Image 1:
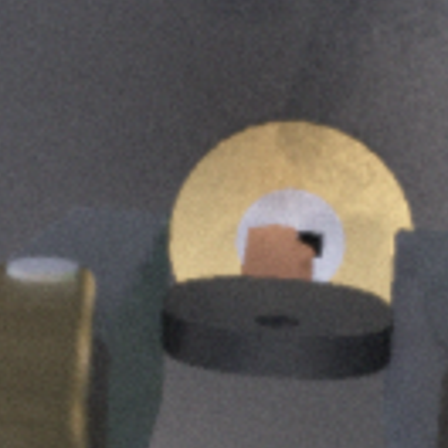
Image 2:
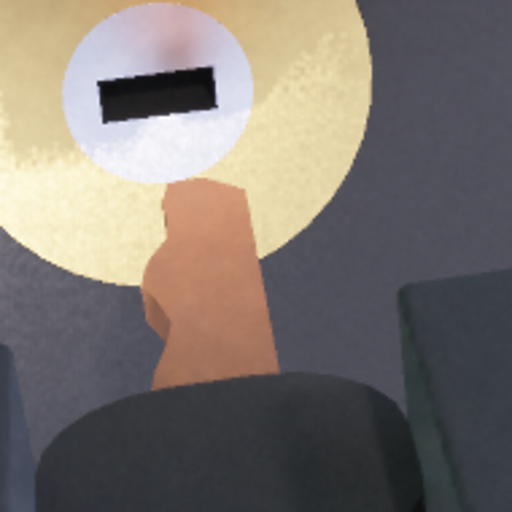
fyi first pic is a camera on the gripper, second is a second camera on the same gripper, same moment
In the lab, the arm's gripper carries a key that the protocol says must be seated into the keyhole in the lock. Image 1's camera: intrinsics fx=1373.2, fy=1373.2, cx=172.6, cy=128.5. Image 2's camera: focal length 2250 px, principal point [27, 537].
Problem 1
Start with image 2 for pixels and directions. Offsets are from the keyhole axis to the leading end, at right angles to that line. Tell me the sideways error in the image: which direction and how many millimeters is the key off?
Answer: Right, 1 mm
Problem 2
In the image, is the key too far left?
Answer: No
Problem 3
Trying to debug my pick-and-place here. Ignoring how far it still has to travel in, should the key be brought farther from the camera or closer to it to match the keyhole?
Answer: Closer
